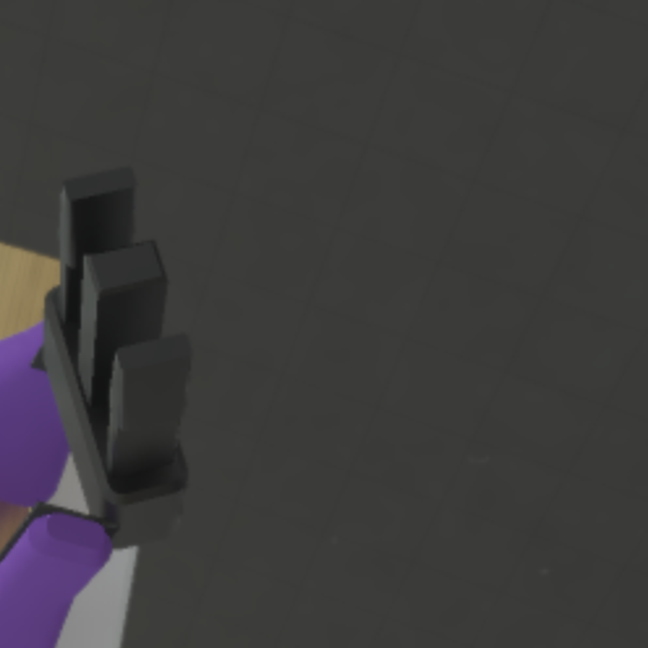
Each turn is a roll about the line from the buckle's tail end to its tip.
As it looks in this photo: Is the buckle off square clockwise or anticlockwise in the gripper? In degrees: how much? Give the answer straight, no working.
anticlockwise, 26°
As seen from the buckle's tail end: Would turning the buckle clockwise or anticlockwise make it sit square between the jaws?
anticlockwise
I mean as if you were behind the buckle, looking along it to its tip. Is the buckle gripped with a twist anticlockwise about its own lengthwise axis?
no
